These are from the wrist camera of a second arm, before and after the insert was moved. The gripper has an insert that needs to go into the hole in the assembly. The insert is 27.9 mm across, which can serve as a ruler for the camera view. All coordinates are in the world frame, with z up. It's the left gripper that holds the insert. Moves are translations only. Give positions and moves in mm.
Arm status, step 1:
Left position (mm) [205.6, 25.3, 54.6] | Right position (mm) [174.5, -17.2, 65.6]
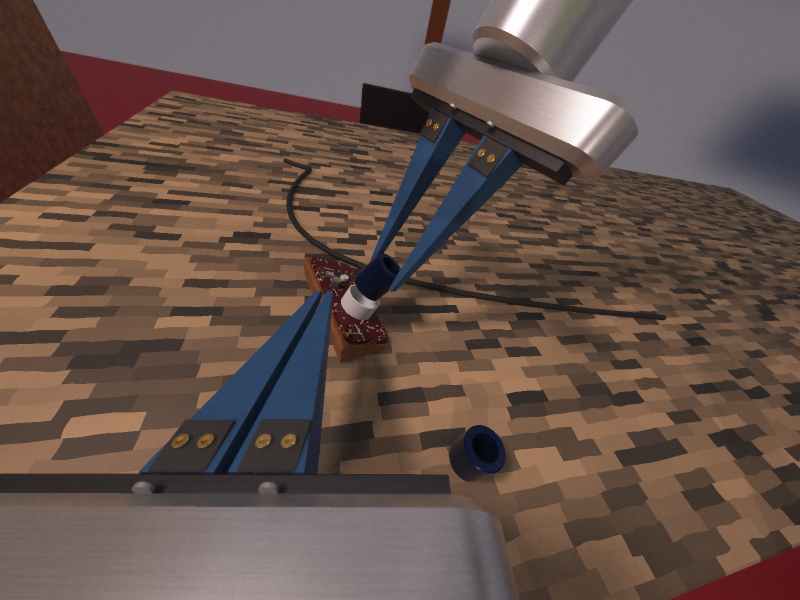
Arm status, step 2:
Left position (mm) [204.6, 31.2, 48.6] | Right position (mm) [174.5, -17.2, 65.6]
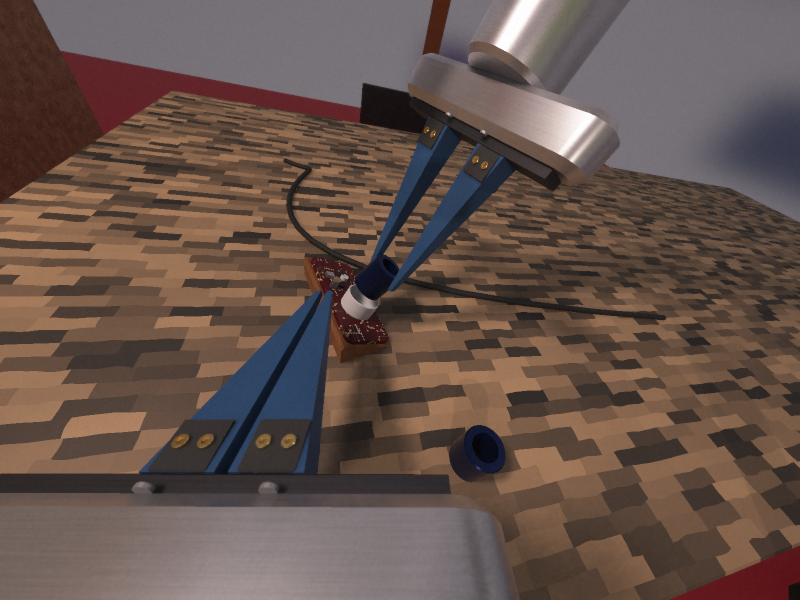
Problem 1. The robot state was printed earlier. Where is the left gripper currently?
[204.6, 31.2, 48.6]
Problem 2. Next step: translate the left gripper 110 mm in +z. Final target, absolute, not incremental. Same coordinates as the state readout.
[204.6, 31.2, 158.6]
